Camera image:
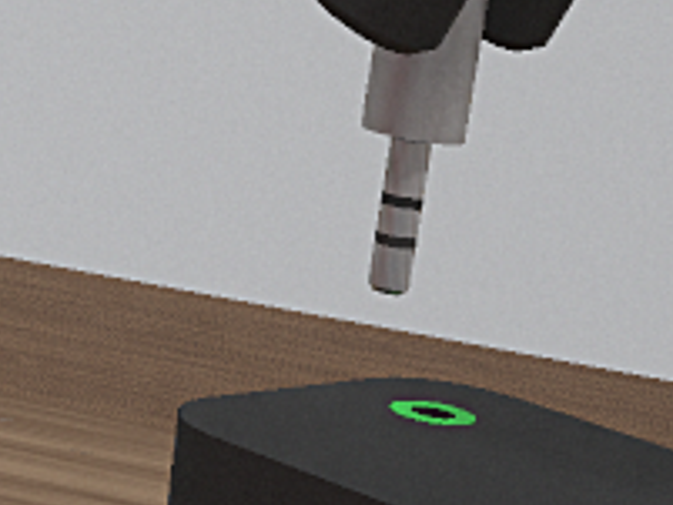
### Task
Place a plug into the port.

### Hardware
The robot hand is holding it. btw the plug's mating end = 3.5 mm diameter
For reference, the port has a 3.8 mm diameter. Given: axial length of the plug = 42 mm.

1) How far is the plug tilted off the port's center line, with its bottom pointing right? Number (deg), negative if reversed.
-1.9

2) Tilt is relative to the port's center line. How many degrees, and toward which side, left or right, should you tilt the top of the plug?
1.9 degrees, left

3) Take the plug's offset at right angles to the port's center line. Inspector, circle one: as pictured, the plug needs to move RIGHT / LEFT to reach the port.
Right

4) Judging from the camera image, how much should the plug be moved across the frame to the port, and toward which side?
5.0 mm toward the right

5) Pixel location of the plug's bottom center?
(387, 291)

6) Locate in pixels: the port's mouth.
(433, 413)

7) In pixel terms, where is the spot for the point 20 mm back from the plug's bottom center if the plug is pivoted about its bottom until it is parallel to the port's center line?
(415, 64)

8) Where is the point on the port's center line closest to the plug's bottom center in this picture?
(446, 306)

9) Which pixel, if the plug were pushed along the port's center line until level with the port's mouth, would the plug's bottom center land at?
(374, 396)
